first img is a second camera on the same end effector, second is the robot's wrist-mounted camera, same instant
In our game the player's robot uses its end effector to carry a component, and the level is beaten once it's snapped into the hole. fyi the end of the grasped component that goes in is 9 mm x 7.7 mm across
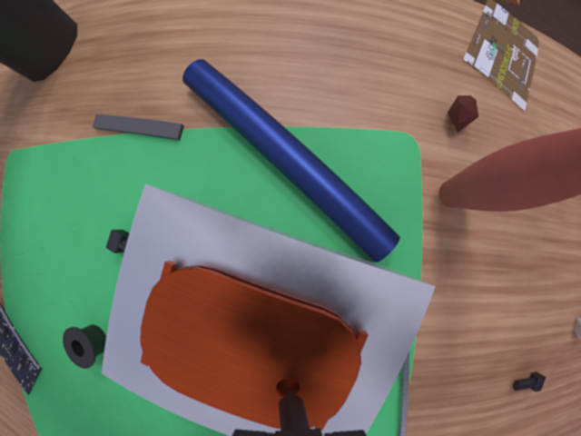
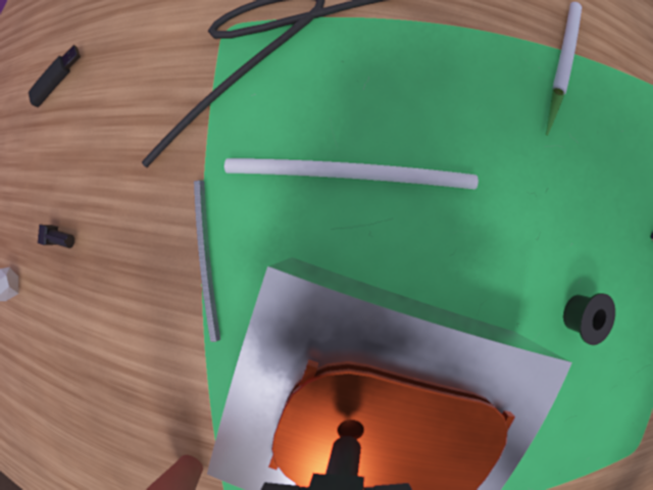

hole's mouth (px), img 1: [288, 388]
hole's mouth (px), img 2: [350, 430]

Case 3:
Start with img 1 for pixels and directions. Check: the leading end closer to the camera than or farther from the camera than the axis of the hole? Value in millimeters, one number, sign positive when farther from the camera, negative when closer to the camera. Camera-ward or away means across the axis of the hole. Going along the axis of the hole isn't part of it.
0.3

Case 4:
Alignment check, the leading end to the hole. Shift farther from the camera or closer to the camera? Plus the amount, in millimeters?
0.3 mm closer

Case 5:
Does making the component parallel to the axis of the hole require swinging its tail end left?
yes

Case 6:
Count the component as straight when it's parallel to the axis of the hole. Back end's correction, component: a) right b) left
b
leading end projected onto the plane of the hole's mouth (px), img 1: [291, 389]
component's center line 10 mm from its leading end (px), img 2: [342, 469]
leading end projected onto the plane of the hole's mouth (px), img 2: [346, 429]
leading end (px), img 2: [346, 447]
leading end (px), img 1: [291, 404]

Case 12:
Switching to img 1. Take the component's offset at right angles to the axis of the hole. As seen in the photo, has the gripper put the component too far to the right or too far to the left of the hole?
It has put it too far to the right.

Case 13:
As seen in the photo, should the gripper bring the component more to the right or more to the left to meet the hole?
It should bring it more to the left.
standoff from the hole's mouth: 9.0 mm

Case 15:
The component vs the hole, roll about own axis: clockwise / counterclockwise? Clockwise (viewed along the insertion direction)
counterclockwise

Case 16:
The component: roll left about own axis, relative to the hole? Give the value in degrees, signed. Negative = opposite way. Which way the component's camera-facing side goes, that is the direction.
19
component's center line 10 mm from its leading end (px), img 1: [294, 424]
